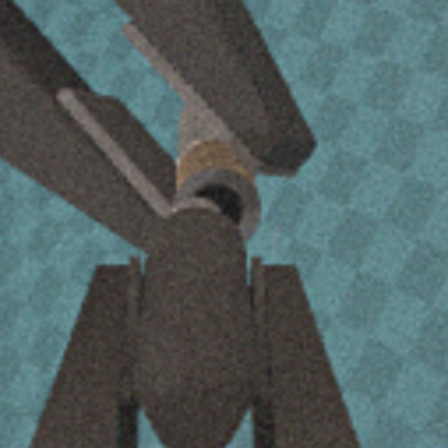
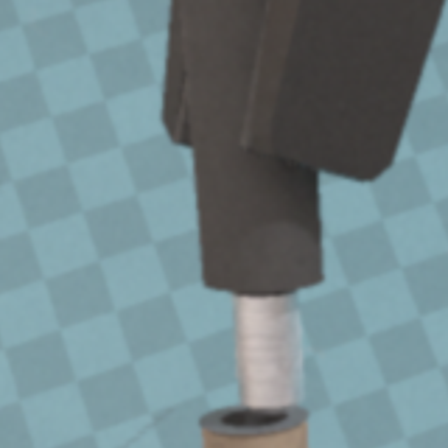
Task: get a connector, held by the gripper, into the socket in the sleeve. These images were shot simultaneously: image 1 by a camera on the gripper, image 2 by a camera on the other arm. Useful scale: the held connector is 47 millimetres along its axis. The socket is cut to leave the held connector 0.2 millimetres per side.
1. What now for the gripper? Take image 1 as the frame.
Shift the connector 2 mm right and 1 mm closer to the camera. Then push it straight in.
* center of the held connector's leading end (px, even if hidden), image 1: [196, 219]
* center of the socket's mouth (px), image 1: [217, 210]
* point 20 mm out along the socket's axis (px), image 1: [219, 277]
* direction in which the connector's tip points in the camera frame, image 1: [-0.01, -0.19, 0.98]
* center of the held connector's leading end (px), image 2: [272, 407]
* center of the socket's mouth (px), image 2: [254, 418]
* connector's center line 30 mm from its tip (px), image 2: [248, 44]
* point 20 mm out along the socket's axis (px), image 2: [238, 186]
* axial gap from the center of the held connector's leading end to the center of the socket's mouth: 1 mm
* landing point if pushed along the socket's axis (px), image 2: [273, 422]
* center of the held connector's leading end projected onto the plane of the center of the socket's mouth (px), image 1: [196, 215]

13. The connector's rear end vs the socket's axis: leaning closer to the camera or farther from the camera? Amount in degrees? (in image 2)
0 degrees

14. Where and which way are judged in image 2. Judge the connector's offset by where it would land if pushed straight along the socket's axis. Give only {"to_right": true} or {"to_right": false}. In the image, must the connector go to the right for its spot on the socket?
{"to_right": false}

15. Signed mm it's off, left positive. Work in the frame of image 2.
-2 mm
